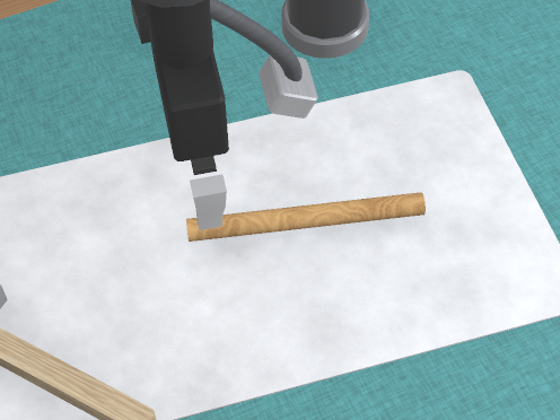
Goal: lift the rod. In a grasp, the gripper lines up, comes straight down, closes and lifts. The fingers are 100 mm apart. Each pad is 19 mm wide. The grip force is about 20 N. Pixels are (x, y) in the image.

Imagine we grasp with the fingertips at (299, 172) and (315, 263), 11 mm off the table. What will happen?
It's held firmly, and lifts cleanly.
